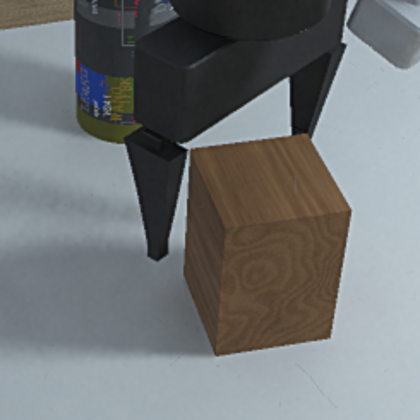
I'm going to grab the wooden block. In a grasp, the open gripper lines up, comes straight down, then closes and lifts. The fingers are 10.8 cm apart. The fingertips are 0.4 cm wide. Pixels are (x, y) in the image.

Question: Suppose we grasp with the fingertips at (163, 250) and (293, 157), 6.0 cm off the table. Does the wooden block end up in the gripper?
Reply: No
